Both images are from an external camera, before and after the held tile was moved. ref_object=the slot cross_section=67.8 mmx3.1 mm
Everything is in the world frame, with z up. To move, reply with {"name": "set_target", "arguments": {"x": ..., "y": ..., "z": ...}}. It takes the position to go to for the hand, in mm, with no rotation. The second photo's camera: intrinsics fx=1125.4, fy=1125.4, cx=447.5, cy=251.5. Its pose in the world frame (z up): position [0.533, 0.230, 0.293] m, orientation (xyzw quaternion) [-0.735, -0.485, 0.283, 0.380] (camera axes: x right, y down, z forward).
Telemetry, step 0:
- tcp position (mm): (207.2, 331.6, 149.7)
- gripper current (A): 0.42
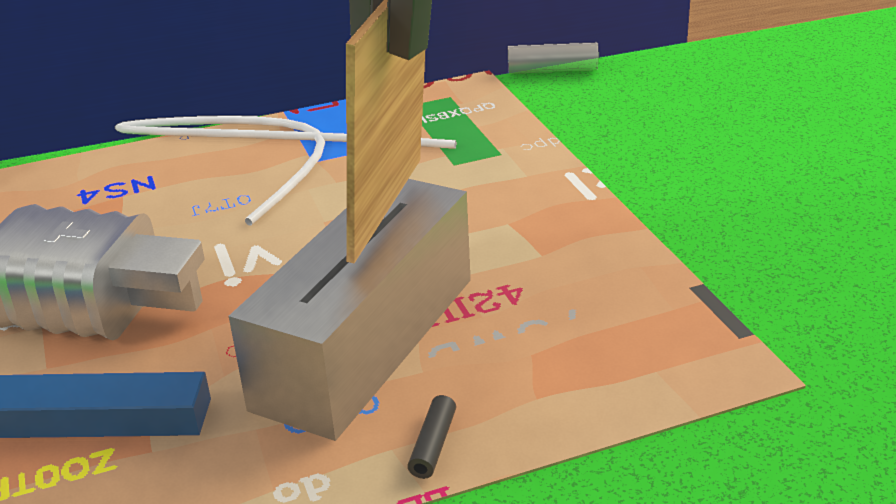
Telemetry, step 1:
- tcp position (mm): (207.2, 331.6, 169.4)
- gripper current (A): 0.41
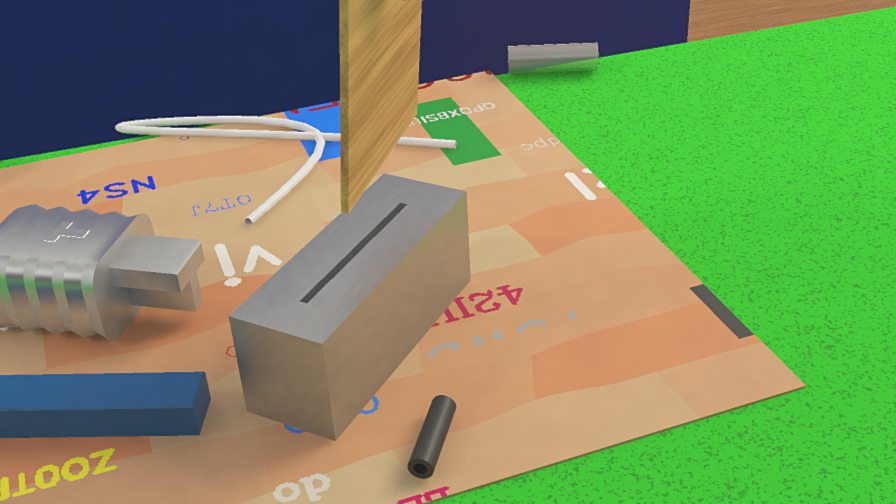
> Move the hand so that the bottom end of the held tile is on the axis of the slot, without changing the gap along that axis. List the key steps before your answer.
Now at (207.2, 331.6, 169.4)
Move by (13.8, -15.9, 0.0)
x: 207.2 + 13.8 = 221.0
y: 331.6 - 15.9 = 315.7
z: 169.4 + 0.0 = 169.4
=> {"name": "set_target", "arguments": {"x": 221.0, "y": 315.7, "z": 169.4}}

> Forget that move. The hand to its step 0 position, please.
{"name": "set_target", "arguments": {"x": 207.2, "y": 331.6, "z": 149.7}}
